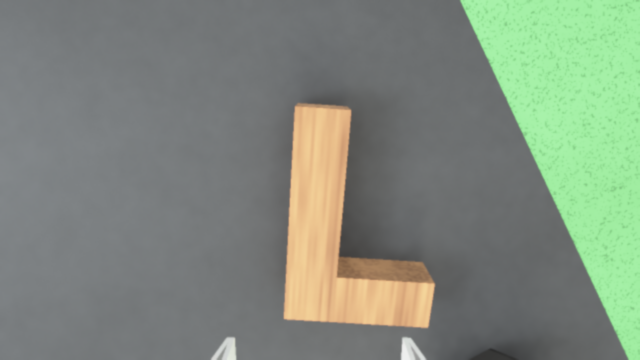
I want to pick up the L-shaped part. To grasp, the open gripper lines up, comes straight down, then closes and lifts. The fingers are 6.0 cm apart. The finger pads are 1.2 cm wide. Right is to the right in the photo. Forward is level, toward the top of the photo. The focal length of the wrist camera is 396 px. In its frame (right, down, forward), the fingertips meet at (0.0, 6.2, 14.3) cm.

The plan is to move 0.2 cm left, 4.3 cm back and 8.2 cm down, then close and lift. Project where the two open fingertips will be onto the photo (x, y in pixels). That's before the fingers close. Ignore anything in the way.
(264, 321) and (366, 321)

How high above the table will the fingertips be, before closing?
1.1 cm

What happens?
The fingers miss it, and close on air.

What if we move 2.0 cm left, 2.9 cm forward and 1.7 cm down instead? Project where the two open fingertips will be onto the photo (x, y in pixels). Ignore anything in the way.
(189, 257) and (345, 257)
